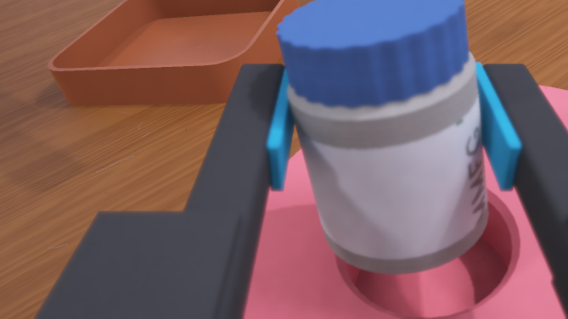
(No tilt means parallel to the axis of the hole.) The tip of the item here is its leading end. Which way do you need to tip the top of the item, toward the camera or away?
toward

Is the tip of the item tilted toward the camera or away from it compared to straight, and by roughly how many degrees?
Toward the camera, 7.7°

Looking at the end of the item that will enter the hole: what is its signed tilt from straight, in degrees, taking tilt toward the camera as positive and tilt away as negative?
7.7°

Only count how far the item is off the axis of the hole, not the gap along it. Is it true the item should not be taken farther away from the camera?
No

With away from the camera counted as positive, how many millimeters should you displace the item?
4 mm

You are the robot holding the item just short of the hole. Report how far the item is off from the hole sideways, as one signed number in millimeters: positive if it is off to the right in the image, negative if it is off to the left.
-4 mm
